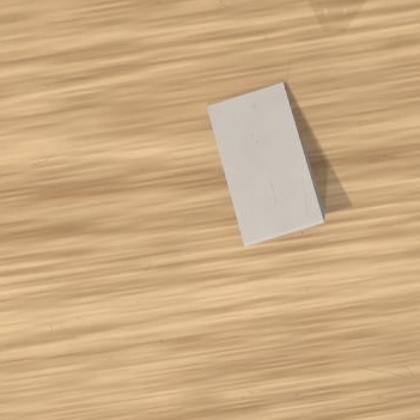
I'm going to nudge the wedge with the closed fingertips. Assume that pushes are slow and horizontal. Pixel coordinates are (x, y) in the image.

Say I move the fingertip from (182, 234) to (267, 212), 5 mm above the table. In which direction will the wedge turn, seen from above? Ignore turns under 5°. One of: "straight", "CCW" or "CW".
CCW
